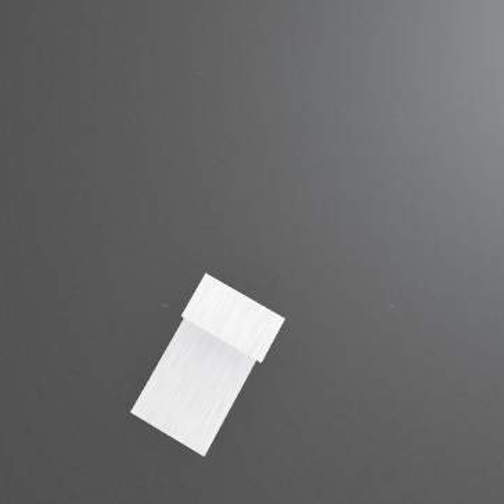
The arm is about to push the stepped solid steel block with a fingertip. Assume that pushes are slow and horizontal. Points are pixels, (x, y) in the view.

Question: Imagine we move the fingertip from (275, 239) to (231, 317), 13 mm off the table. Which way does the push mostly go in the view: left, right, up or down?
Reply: down

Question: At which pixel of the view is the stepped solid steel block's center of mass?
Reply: (217, 344)

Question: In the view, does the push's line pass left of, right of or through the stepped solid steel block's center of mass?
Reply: Through it

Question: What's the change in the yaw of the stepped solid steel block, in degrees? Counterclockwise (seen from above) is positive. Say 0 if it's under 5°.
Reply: 0
